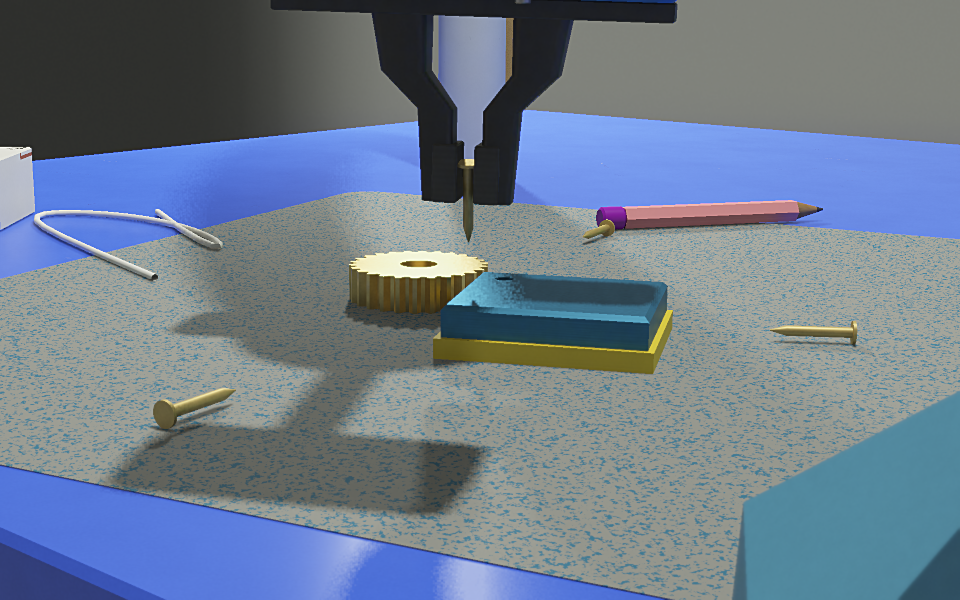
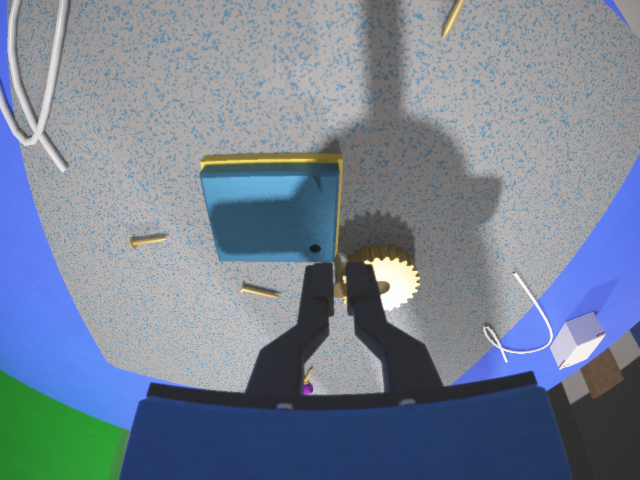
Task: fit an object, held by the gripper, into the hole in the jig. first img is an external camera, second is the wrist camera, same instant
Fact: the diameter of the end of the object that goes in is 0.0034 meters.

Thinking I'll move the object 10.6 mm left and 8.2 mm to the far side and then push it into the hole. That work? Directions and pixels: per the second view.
No. Swing the object's tail end 9° to the far side, pivoting on its tip. Then make that move, and slide it straight in.
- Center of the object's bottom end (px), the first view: [468, 242]
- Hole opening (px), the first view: [504, 278]
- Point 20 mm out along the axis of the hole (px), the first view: [505, 218]
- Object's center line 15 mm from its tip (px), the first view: [468, 197]
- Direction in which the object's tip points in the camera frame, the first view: [0.00, 0.93, 0.37]
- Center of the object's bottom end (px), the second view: [337, 253]
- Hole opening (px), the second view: [315, 249]
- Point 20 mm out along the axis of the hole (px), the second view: [315, 277]
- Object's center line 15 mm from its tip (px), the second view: [338, 273]
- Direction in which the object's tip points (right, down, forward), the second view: [0.01, -0.51, 0.86]
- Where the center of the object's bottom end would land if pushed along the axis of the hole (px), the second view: [335, 235]
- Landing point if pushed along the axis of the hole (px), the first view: [468, 282]
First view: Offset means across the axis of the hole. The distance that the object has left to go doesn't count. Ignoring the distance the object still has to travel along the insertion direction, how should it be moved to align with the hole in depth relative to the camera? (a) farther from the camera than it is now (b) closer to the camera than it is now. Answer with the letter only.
a
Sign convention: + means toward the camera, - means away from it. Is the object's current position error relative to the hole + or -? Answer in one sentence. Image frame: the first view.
The error is +.
